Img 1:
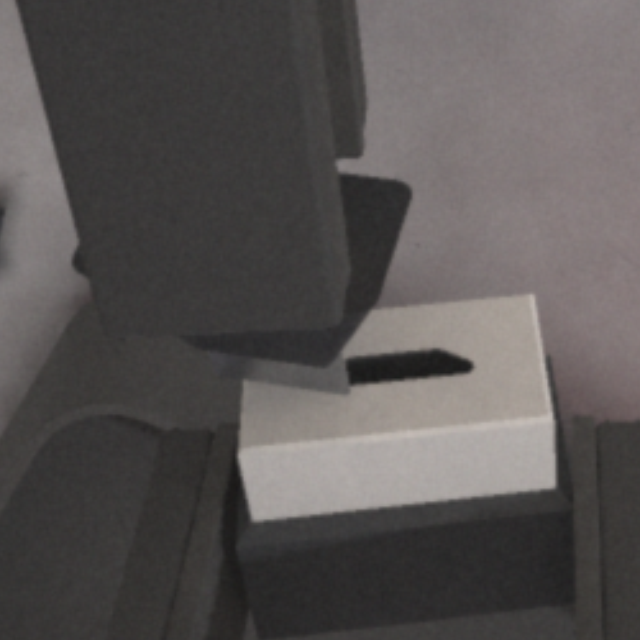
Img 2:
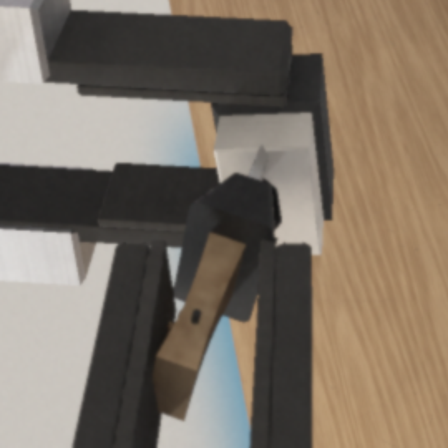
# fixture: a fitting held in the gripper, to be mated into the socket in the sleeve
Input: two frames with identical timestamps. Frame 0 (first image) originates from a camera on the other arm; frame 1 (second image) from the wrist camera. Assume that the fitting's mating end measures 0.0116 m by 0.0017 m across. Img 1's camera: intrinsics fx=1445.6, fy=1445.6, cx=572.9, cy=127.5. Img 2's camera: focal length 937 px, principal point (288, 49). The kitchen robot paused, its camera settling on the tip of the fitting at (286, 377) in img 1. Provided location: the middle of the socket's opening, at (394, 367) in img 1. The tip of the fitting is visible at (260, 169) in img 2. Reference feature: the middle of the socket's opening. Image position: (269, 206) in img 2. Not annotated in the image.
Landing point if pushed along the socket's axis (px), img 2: (260, 167)
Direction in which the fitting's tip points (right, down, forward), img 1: [0.00, 0.67, 0.74]
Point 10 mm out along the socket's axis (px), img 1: (383, 279)

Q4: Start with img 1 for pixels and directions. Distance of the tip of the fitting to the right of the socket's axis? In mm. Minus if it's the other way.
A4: -9

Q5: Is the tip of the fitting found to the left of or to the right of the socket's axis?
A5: Left
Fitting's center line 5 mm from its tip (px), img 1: (277, 343)

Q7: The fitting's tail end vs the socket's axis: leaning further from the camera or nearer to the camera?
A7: Nearer
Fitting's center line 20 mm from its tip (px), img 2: (221, 264)
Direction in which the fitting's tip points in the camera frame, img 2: [0.25, -0.58, 0.77]

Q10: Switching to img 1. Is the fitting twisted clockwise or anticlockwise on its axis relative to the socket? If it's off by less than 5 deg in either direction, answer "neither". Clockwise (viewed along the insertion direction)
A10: Clockwise
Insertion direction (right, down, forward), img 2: [0.06, -0.60, 0.80]
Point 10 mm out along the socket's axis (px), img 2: (264, 252)
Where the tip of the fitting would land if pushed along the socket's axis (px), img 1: (287, 382)
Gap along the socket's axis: 1 mm
